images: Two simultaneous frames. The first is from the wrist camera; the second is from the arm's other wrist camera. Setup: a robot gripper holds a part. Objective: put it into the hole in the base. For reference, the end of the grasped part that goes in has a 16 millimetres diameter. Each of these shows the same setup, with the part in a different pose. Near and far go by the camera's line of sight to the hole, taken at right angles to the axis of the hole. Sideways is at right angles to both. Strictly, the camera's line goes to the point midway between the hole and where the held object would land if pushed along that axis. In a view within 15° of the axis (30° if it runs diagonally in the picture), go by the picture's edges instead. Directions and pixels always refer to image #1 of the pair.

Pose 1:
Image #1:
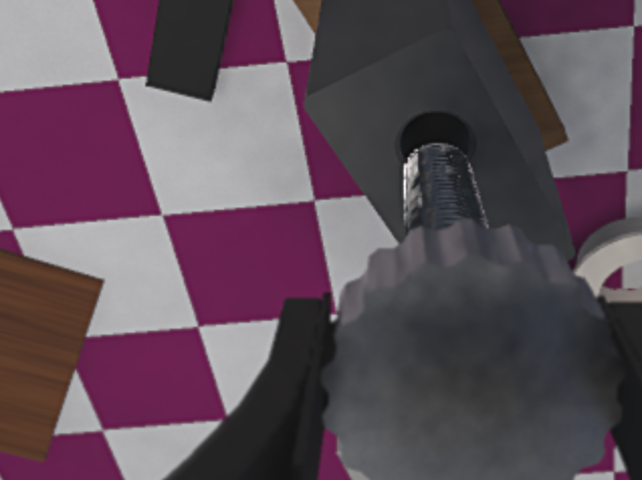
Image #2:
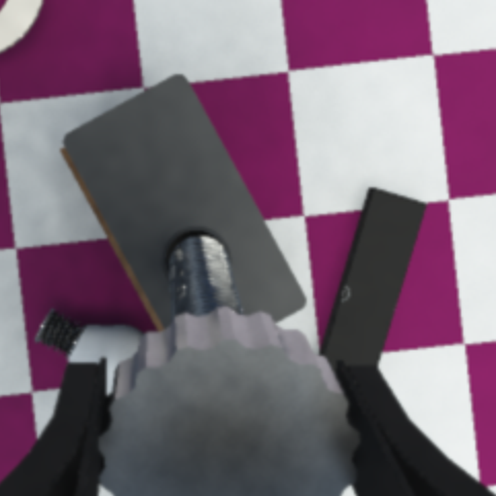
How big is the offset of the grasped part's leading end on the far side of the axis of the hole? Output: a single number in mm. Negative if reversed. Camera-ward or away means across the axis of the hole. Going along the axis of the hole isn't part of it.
-0.1
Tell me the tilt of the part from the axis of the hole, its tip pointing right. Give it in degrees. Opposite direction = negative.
-1
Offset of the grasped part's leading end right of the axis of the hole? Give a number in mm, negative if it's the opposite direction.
-0.1
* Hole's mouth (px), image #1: (435, 145)

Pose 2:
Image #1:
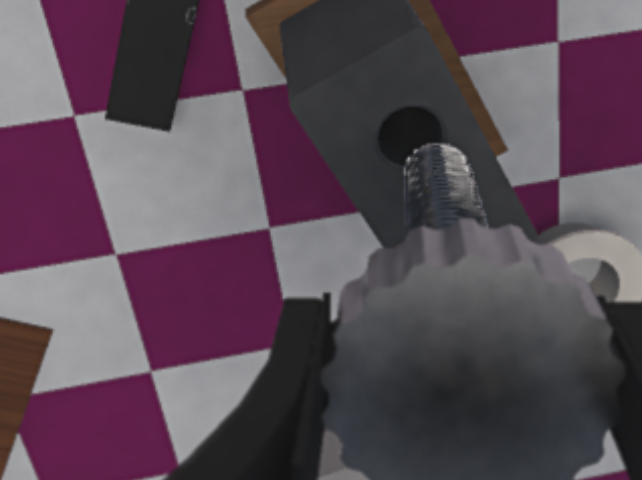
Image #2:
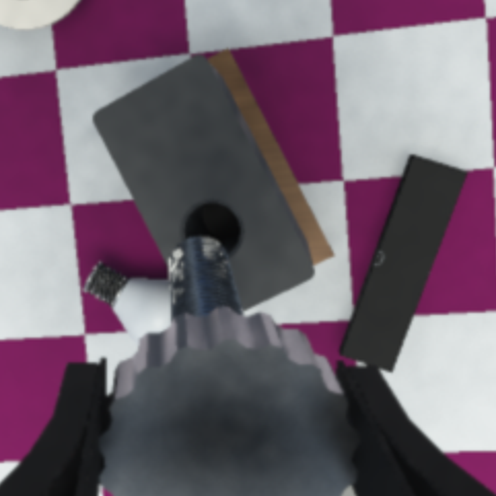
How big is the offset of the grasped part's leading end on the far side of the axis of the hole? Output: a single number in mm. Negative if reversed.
-4.6
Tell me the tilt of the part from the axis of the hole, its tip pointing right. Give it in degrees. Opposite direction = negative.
5
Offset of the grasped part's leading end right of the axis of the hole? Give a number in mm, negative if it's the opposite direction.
2.4
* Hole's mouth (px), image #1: (411, 138)
